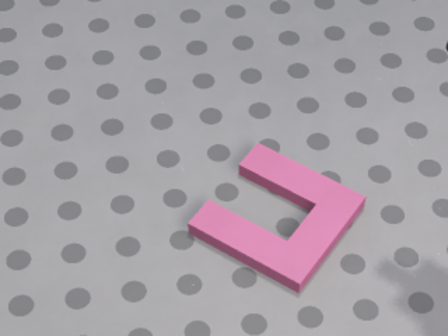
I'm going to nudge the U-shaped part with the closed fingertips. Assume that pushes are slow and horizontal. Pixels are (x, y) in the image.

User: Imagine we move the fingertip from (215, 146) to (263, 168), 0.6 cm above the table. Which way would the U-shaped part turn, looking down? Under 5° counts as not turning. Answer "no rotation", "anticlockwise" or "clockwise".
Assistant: clockwise

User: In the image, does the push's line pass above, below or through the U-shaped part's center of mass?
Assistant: Above it

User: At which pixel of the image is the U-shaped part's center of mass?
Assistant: (284, 218)
